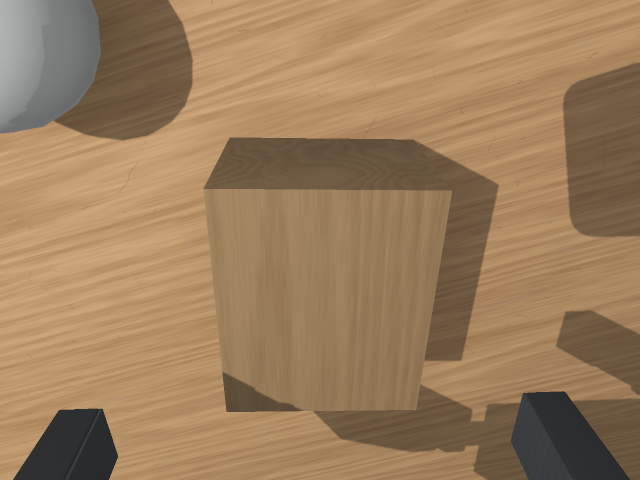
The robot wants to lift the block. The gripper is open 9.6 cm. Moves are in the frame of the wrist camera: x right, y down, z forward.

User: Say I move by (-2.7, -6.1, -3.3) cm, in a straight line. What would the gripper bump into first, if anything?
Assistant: Nothing
